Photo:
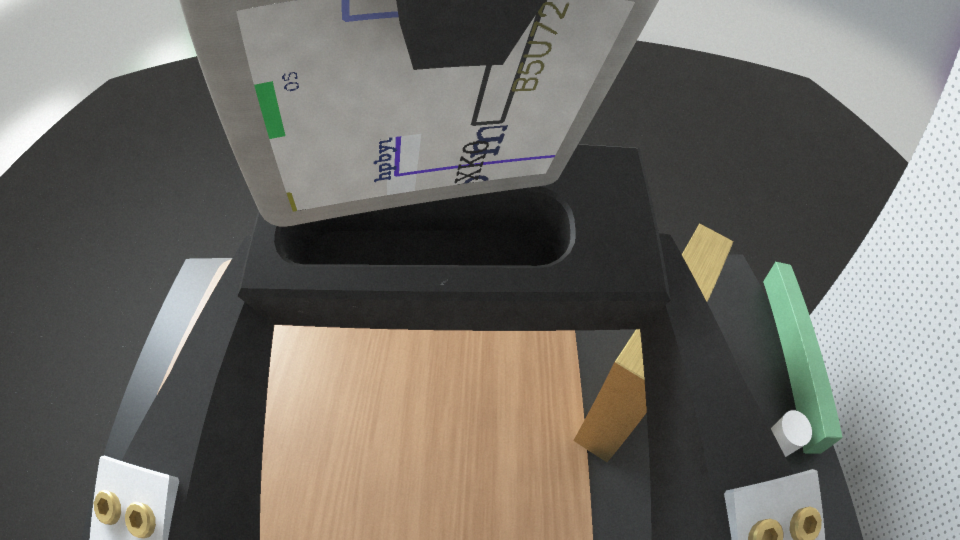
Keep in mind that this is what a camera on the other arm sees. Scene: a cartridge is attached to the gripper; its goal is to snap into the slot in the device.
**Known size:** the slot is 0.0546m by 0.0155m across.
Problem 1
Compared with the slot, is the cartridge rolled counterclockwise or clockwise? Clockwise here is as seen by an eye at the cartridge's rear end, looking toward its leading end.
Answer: Counterclockwise

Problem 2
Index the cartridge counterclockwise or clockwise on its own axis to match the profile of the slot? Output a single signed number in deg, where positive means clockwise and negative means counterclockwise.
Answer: 17

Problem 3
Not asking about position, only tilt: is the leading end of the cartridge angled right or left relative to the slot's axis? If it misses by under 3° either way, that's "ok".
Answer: Left

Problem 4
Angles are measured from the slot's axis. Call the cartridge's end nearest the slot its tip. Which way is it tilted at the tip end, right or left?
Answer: left

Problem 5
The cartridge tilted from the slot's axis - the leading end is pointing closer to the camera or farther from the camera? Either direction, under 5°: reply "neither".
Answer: neither

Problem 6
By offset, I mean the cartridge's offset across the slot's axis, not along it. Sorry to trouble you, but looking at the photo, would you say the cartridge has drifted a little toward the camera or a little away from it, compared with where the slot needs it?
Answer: away

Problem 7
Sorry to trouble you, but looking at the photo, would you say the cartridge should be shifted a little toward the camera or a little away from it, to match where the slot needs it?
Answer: toward
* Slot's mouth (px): [418, 223]
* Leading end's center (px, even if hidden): [415, 176]
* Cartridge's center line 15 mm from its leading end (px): [422, 112]
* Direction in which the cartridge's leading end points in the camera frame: [-0.19, 0.40, 0.90]
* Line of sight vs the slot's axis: 32°
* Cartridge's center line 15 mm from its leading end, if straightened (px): [402, 111]
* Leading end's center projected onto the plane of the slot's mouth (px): [422, 210]
